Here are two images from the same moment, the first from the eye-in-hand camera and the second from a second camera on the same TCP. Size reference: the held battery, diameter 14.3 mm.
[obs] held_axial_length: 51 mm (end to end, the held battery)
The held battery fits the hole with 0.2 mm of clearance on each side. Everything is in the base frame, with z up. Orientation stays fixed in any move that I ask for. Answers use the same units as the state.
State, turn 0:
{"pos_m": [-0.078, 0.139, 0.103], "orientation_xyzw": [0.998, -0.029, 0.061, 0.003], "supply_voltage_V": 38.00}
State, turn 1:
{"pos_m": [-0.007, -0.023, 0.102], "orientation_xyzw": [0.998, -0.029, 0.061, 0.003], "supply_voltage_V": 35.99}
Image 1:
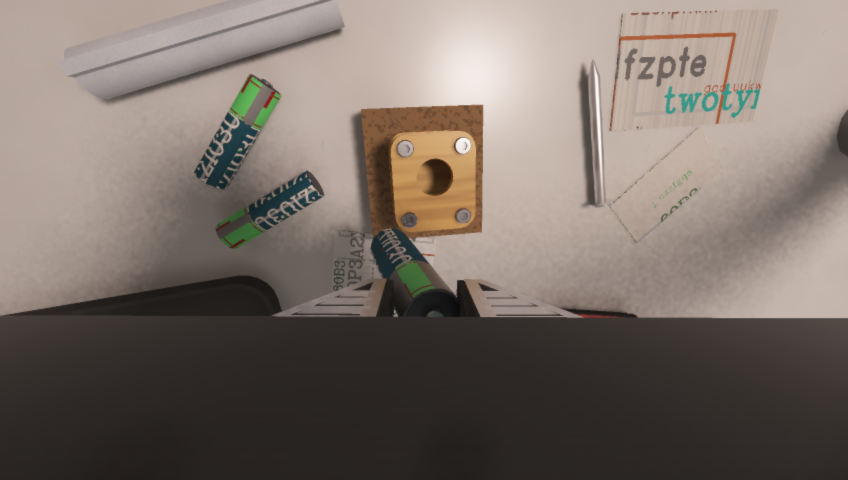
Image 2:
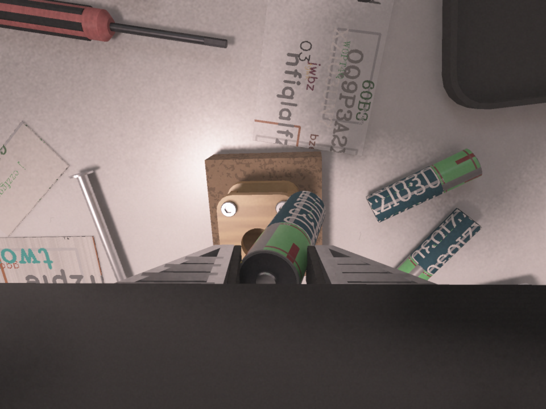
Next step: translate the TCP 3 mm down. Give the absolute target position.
[-0.007, -0.023, 0.099]
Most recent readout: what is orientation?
[0.998, -0.029, 0.061, 0.003]
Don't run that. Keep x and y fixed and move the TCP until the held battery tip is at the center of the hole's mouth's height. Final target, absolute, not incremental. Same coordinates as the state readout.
[-0.007, -0.023, 0.084]
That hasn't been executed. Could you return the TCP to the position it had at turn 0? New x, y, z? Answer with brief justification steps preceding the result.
Now at [-0.007, -0.023, 0.102]
Move by [-0.071, 0.162, 0.001]
x: -0.007 - 0.071 = -0.078
y: -0.023 + 0.162 = 0.139
z: 0.102 + 0.001 = 0.103
Answer: [-0.078, 0.139, 0.103]
